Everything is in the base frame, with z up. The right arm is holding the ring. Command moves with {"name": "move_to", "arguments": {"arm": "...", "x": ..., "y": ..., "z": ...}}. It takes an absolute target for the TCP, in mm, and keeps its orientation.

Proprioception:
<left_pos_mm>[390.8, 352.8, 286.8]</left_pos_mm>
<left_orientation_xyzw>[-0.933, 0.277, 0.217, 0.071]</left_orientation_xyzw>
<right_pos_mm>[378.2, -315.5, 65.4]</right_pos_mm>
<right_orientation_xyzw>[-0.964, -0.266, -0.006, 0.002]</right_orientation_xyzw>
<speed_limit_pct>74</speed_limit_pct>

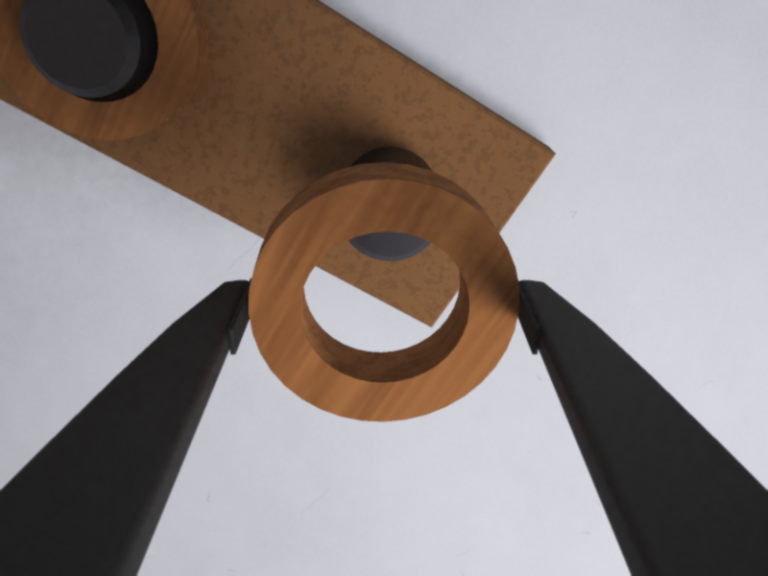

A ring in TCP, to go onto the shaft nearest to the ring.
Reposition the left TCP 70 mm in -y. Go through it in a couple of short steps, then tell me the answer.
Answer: Now at [390.8, 352.8, 286.8]
Move by [0.0, -70.0, 0.0]
x: 390.8 + 0.0 = 390.8
y: 352.8 - 70.0 = 282.8
z: 286.8 + 0.0 = 286.8
=> {"name": "move_to", "arguments": {"arm": "left", "x": 390.8, "y": 282.8, "z": 286.8}}
